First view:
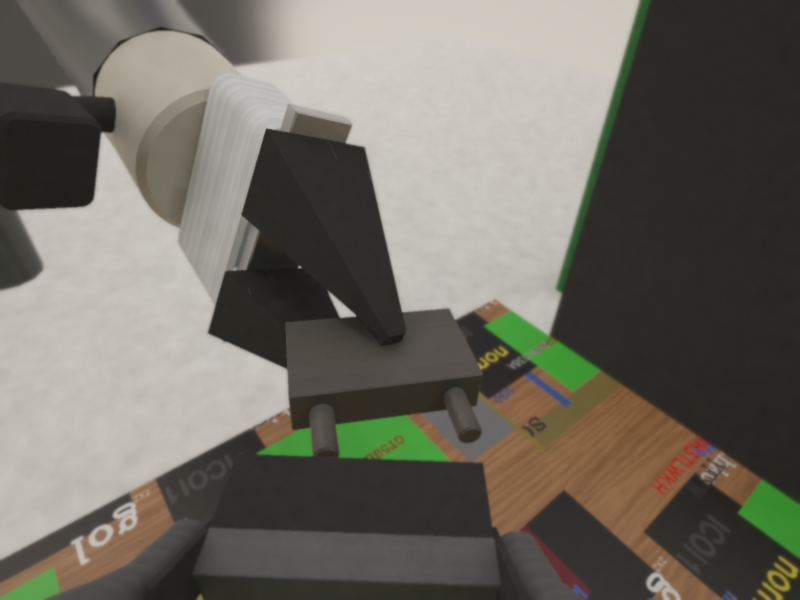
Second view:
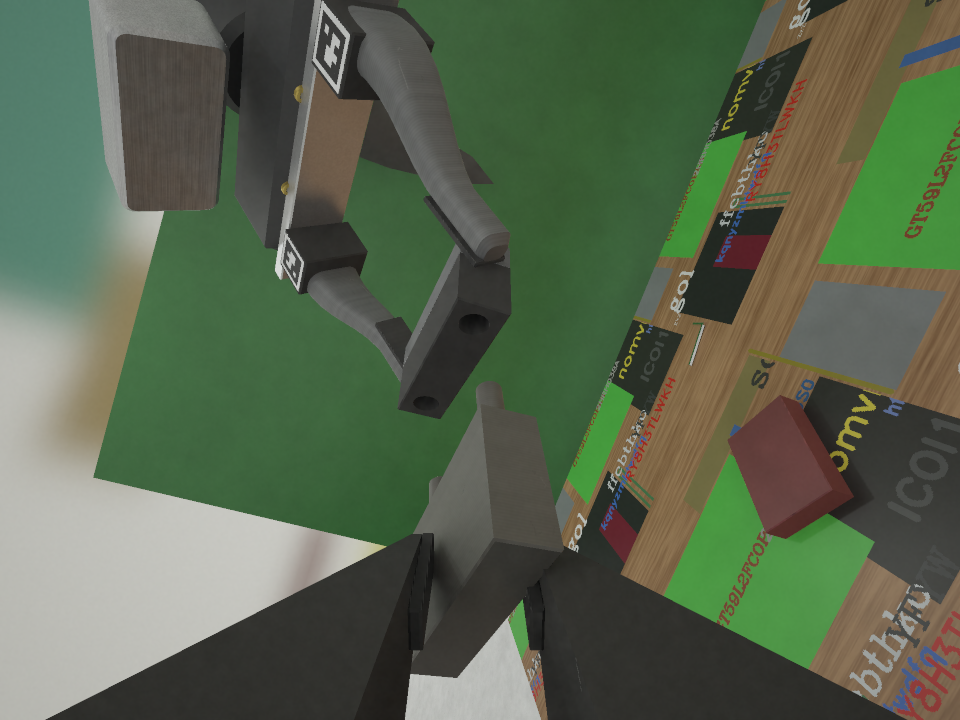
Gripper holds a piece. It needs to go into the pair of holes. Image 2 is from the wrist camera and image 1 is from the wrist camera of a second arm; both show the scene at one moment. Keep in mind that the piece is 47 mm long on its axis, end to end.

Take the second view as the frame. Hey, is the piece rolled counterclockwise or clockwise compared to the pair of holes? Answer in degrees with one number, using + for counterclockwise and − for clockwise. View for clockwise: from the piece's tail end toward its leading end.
+1
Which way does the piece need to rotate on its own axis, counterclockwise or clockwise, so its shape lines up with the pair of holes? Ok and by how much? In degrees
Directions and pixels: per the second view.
Clockwise, 1°
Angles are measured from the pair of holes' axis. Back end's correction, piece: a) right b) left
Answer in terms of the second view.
b
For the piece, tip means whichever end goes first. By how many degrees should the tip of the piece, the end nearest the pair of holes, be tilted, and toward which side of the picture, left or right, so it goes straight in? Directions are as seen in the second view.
4° to the right
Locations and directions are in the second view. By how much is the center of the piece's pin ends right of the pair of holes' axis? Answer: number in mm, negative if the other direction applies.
+4.9
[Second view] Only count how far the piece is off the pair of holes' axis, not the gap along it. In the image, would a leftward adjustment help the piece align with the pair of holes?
Yes
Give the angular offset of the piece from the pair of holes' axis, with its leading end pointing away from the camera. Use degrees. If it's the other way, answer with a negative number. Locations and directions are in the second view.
+13
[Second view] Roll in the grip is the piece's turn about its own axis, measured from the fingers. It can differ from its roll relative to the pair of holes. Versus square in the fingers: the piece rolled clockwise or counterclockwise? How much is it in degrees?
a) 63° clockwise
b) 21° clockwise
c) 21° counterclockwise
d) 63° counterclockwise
b
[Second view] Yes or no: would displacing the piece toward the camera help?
Yes
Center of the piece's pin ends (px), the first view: (400, 446)
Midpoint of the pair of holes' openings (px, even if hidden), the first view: (360, 477)
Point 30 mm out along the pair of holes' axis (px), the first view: (370, 378)
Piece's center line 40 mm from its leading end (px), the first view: (373, 343)
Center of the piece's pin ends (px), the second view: (462, 439)
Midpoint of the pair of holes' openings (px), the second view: (447, 367)
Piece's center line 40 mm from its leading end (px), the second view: (471, 585)
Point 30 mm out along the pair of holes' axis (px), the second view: (440, 472)
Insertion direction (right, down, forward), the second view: [0.02, -0.78, 0.62]
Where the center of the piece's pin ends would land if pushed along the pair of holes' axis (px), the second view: (464, 392)
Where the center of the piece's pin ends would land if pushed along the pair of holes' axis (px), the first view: (399, 501)
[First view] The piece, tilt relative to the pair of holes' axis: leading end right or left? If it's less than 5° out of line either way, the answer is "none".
Right
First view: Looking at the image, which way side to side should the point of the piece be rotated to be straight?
Left
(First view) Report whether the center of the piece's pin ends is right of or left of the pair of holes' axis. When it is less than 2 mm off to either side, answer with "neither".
Right
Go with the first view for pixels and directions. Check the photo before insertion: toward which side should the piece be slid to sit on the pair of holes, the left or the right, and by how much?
The left, 8.7 mm
